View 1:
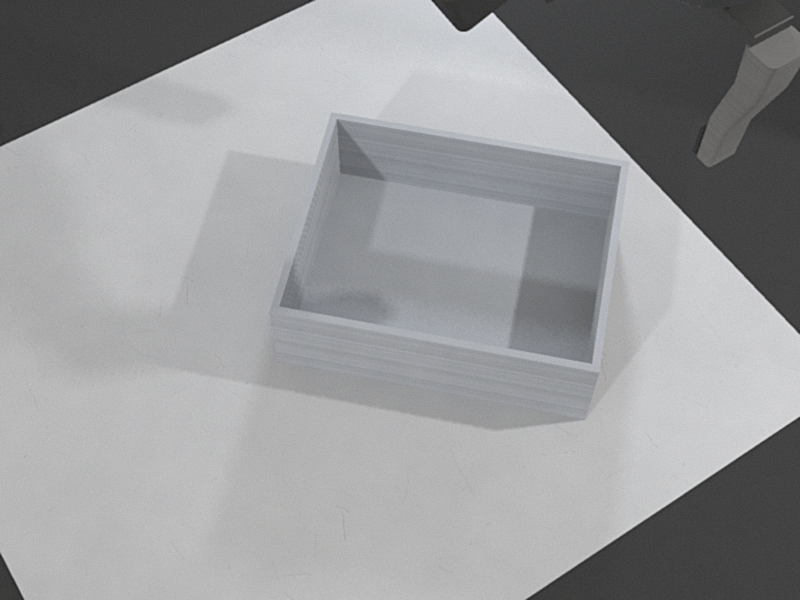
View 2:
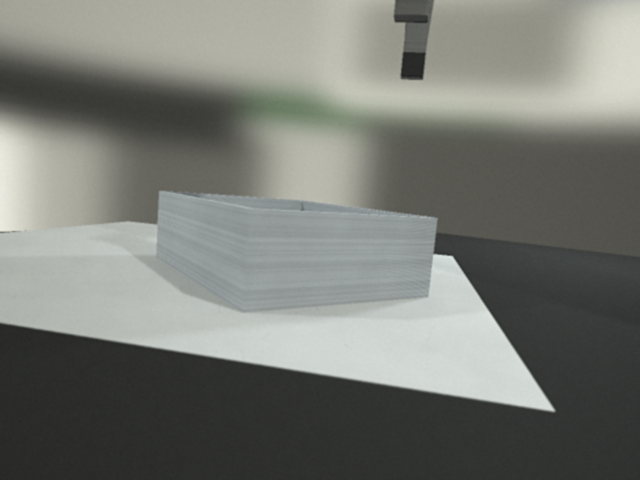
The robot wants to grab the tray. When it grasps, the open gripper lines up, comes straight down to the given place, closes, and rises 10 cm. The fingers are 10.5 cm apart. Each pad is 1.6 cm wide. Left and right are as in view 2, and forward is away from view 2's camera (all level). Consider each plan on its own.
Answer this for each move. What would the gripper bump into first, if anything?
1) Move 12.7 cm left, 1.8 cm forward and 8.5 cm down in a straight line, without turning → Nothing
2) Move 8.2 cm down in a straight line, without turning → Nothing
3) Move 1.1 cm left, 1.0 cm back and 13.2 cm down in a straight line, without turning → The tray
